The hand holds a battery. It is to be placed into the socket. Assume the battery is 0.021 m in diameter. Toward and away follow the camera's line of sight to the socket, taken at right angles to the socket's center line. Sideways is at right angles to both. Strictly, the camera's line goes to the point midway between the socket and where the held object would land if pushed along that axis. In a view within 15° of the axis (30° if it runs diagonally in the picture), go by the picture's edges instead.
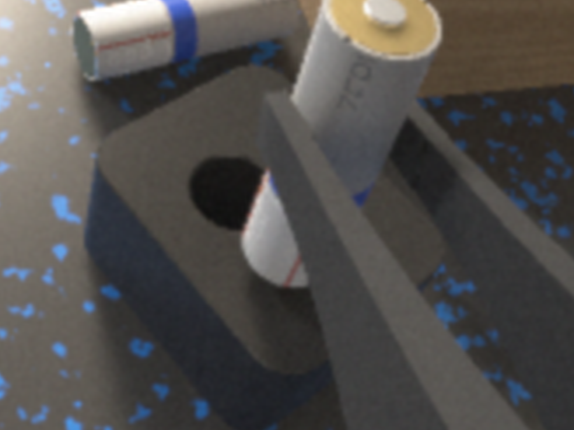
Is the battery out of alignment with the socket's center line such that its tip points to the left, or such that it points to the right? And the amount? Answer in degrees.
right, 1°
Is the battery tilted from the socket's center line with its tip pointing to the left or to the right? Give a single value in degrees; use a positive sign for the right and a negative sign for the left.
1
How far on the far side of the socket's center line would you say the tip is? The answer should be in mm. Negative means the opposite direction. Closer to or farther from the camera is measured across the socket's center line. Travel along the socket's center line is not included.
-12.8
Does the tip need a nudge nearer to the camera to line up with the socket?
no
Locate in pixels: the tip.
[288, 247]
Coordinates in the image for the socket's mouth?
[234, 191]
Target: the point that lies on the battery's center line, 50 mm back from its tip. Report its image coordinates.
[352, 95]
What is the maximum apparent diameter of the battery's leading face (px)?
93 px
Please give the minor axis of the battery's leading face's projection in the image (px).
76 px
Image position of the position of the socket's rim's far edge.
[249, 159]
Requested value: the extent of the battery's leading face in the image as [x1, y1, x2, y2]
[242, 209, 333, 287]
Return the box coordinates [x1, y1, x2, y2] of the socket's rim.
[190, 155, 278, 229]
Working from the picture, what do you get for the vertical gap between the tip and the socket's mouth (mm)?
5.5 mm
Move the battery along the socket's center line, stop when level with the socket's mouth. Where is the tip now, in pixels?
[282, 260]
